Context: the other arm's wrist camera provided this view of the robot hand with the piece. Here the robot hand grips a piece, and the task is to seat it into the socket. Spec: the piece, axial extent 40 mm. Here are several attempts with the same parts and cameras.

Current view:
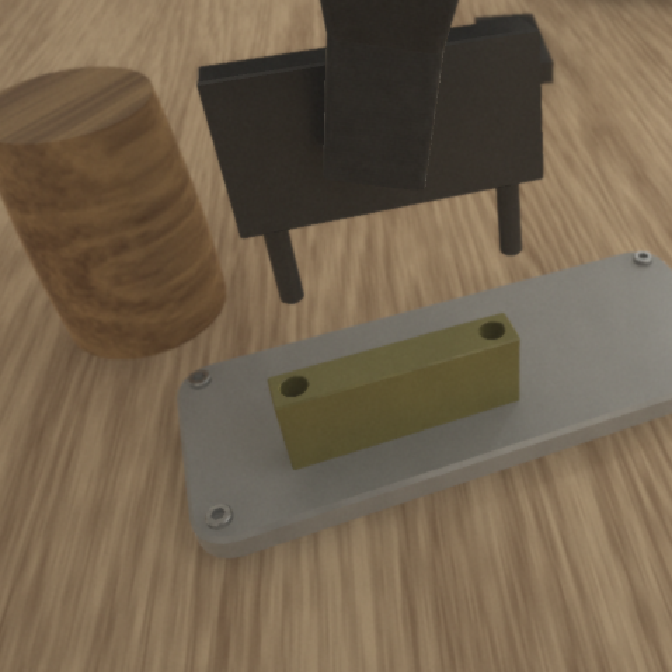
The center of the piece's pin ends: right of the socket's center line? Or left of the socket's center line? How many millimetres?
4 mm right
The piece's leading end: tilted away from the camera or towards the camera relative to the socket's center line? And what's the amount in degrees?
7° towards
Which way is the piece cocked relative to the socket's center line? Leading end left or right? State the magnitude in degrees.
1° right

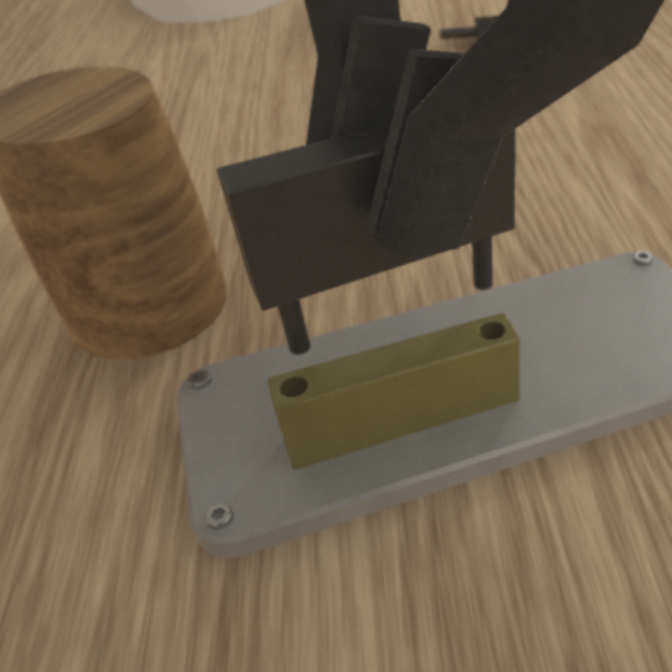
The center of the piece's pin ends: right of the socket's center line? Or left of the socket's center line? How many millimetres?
1 mm right
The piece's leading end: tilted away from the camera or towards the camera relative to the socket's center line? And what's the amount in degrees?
1° away
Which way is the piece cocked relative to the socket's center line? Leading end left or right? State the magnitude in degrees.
0°

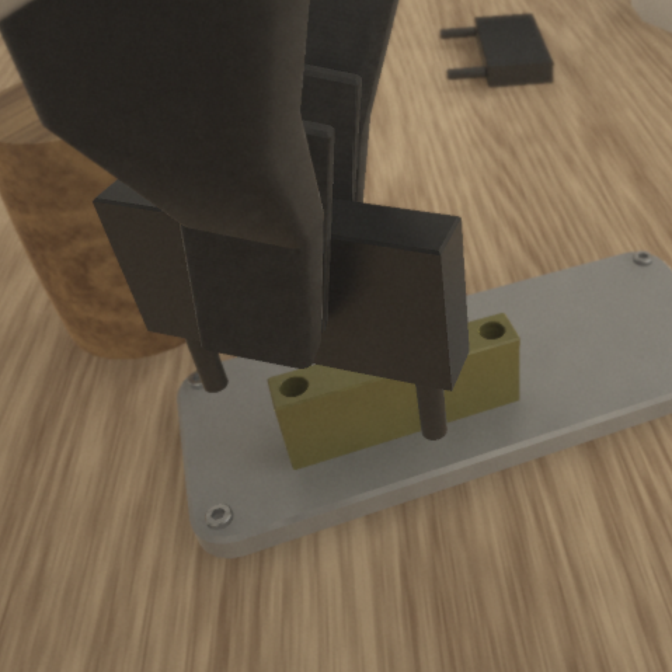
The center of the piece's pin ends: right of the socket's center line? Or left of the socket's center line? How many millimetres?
15 mm left
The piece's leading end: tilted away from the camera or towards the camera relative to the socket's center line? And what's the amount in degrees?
0°
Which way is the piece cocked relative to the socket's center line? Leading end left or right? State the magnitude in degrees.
0°

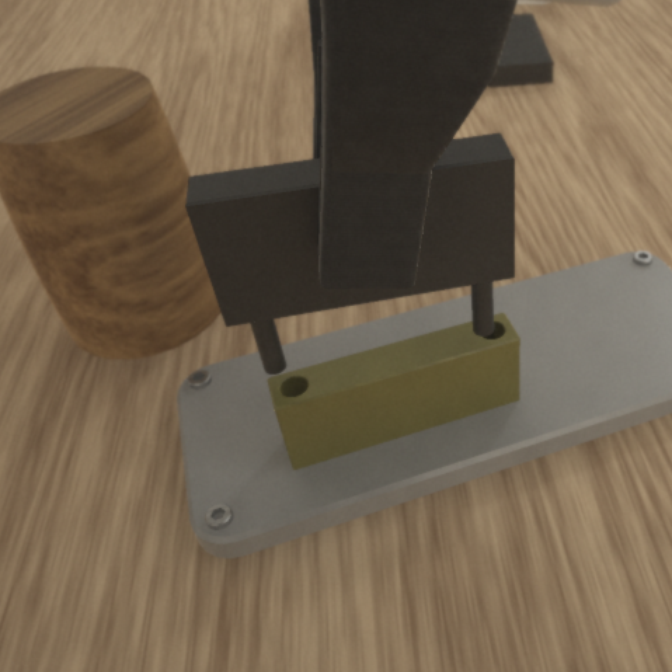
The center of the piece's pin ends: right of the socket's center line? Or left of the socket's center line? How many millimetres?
2 mm left
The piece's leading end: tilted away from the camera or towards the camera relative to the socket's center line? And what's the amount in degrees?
0°
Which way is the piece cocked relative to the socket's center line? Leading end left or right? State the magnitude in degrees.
0°

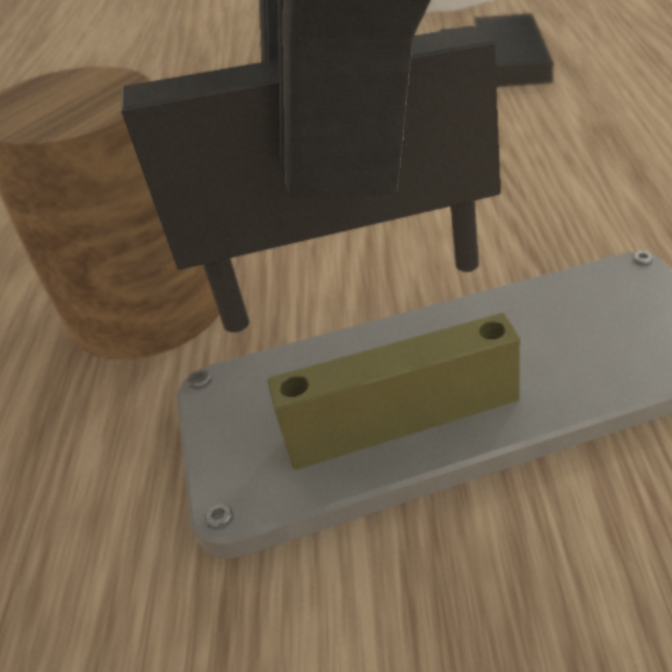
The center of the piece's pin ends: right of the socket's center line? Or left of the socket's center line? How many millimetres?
5 mm left
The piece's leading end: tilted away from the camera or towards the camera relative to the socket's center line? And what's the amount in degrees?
3° towards
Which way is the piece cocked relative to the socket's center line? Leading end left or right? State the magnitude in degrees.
0°

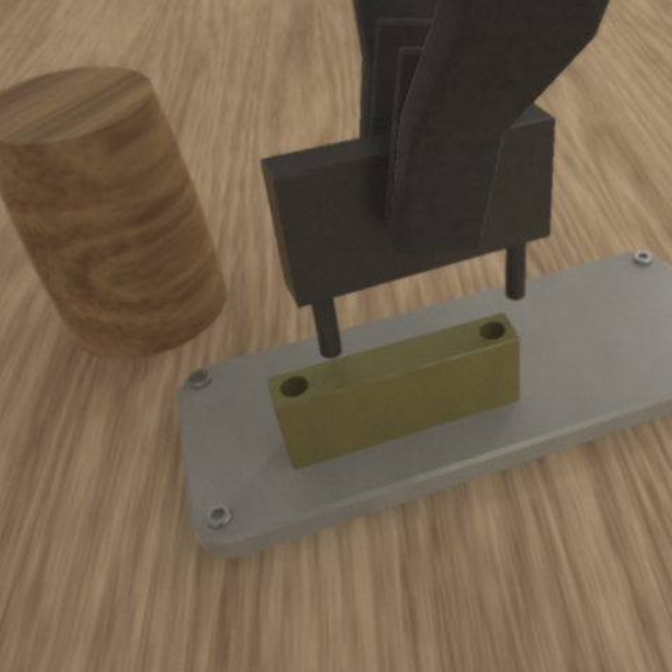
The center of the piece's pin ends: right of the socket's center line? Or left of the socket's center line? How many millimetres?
7 mm right
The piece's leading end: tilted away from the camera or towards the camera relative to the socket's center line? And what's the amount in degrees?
4° towards
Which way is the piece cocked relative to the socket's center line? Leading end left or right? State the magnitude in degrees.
2° left
